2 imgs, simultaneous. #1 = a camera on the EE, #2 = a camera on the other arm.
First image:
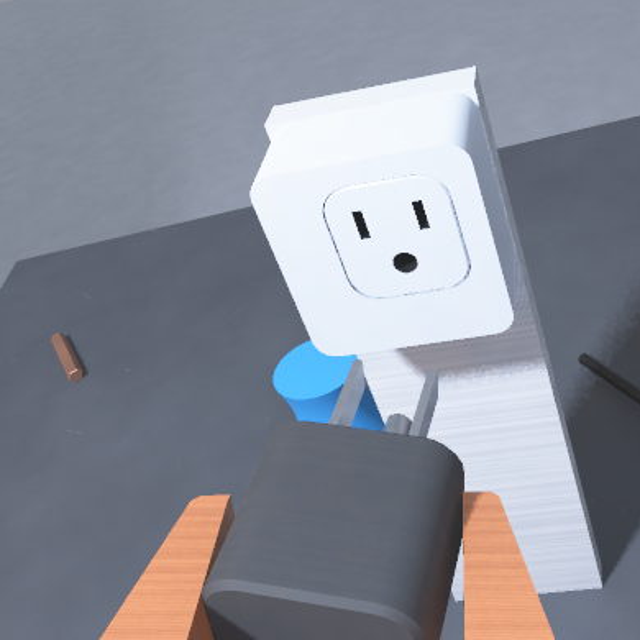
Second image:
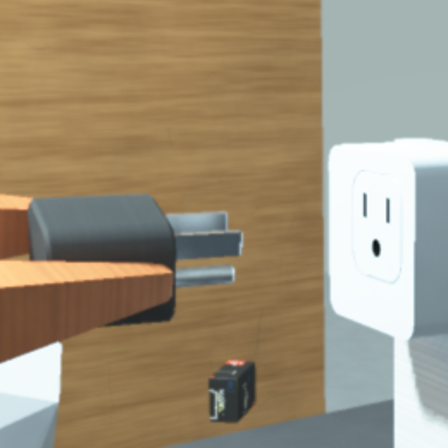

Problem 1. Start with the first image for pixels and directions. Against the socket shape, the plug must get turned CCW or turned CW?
CCW
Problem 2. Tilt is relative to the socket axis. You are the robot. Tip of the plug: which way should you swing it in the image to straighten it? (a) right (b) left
b
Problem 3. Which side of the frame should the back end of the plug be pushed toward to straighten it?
Right
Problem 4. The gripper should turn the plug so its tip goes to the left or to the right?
So the tip goes to the left.
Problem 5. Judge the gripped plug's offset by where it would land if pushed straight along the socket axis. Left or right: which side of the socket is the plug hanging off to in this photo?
right
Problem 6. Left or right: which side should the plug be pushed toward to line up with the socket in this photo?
left
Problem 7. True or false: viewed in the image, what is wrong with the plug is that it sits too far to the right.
True
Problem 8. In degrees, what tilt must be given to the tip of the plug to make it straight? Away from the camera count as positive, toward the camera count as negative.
+3°
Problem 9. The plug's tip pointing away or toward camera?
toward
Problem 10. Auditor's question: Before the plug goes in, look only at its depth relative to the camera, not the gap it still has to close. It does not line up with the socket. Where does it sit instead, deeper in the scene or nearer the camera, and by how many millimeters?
Deeper in the scene, 0.7 mm
